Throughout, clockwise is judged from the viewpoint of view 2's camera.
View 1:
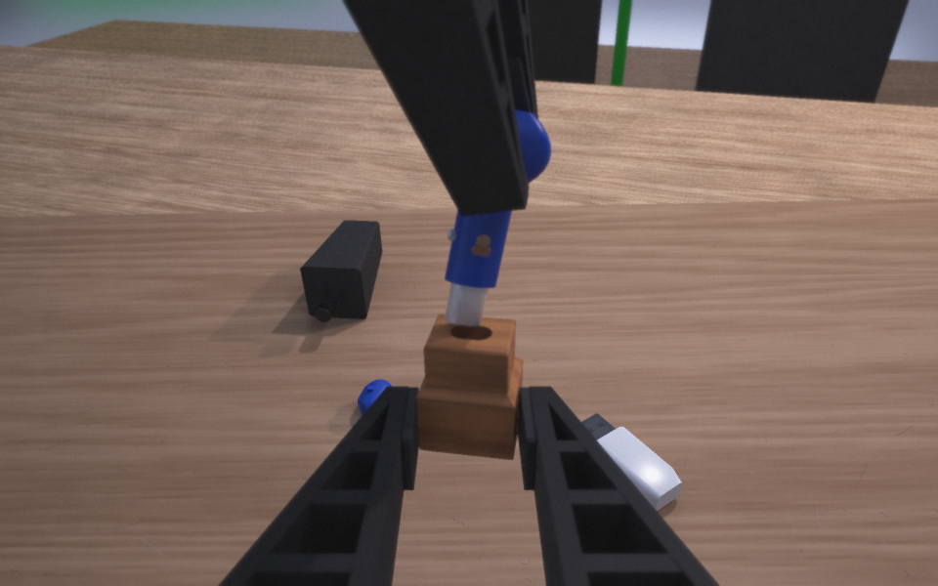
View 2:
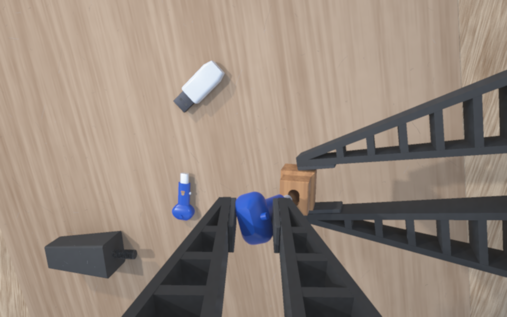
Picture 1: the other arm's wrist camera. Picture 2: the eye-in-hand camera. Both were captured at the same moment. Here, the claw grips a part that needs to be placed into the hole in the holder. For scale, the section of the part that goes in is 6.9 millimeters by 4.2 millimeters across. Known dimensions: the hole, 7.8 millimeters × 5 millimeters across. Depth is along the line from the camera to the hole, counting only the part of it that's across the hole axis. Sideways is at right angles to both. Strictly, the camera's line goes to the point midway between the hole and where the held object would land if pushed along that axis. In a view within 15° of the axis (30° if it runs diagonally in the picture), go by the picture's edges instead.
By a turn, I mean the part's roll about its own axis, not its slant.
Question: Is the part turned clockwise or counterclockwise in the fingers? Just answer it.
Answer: counterclockwise
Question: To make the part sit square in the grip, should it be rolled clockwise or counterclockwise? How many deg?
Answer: clockwise, 17.9 deg
